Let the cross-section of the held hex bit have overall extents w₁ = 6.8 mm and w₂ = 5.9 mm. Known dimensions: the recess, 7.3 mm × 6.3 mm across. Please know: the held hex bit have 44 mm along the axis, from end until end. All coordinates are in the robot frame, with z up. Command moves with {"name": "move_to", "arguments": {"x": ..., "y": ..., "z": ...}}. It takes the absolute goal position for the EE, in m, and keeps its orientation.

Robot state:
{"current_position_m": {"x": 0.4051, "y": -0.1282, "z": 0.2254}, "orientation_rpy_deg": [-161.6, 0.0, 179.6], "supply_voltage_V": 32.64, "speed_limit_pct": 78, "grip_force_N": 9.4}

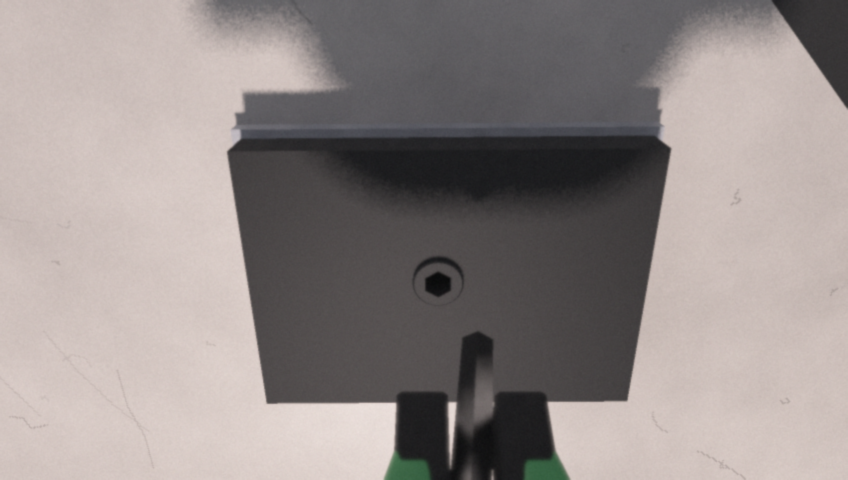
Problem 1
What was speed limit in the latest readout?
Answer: 78%
